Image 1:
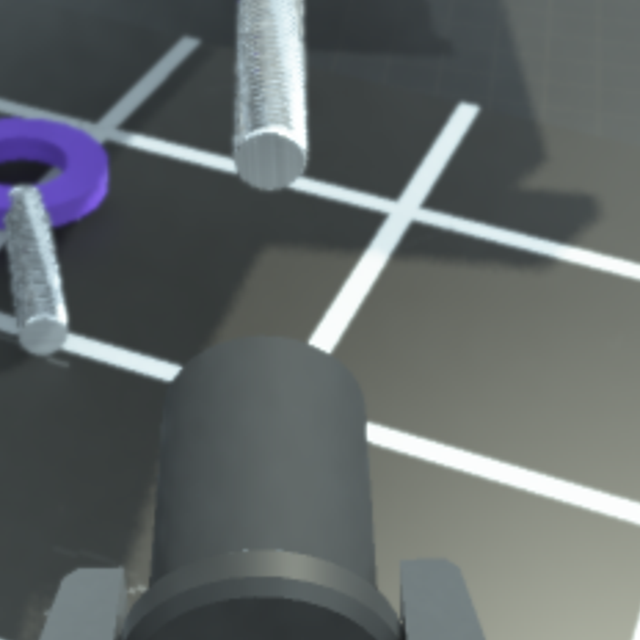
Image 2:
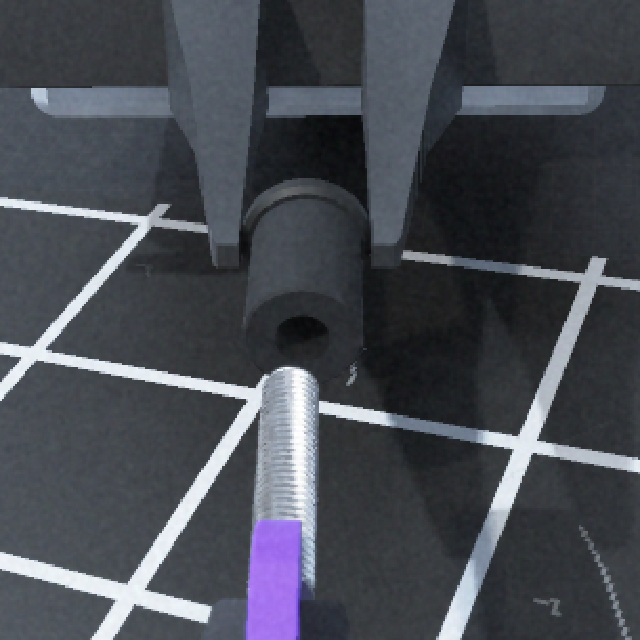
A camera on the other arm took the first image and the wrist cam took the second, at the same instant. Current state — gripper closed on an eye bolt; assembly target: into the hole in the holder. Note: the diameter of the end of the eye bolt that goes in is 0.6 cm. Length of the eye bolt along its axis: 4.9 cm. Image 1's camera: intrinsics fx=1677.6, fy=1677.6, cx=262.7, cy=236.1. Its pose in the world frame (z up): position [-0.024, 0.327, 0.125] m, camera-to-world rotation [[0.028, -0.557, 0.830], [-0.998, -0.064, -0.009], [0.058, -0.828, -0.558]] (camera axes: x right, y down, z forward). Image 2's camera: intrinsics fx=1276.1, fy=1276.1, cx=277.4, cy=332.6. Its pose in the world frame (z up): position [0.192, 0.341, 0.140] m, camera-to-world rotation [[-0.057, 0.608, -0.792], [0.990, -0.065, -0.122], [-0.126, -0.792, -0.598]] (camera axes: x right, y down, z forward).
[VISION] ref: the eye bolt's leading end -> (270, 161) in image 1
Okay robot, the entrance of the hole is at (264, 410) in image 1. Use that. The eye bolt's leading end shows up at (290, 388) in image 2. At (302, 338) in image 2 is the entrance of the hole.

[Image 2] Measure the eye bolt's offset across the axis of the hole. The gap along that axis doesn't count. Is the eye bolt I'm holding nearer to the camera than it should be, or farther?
It's nearer than it should be.

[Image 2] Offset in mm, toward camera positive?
8.1 mm

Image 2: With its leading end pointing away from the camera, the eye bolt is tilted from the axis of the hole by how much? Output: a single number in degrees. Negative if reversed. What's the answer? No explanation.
0

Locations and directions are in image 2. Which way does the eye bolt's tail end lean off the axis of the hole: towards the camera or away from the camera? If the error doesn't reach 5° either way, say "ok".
ok

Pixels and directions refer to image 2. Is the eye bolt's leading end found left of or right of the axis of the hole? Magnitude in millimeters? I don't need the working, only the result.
left, 1.1 mm

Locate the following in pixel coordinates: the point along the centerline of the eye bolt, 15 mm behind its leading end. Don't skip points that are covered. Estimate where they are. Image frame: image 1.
(270, 65)

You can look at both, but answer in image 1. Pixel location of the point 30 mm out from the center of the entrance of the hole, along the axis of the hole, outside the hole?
(266, 178)

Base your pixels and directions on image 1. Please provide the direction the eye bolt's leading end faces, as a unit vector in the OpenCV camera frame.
[-0.01, 0.59, -0.81]

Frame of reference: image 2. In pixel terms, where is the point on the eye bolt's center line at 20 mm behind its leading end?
(284, 523)

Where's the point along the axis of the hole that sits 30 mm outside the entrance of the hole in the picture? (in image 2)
(296, 511)

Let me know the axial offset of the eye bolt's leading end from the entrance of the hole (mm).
20.3 mm

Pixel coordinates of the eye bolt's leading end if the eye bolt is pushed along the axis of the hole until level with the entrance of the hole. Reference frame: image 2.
(296, 281)

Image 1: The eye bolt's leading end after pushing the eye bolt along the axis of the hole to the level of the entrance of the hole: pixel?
(269, 322)

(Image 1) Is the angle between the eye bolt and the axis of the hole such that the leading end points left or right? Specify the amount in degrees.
0°
